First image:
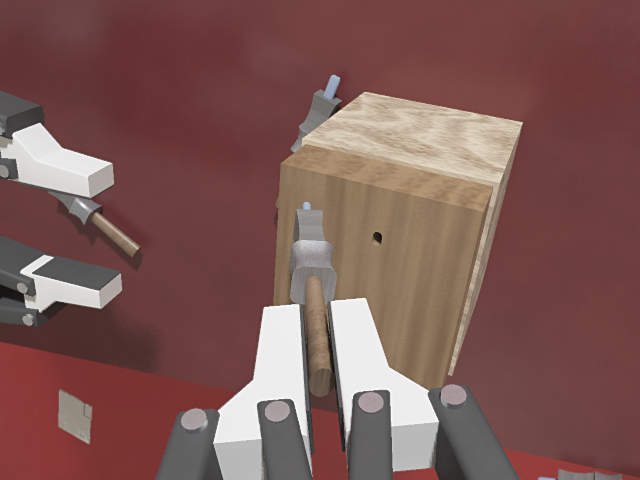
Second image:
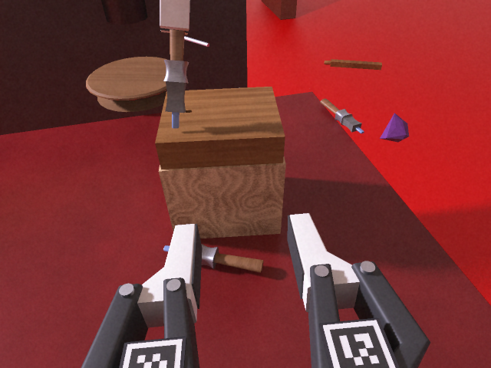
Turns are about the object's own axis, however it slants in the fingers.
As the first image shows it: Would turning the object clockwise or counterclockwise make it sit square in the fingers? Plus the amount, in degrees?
Counterclockwise, 10.0°
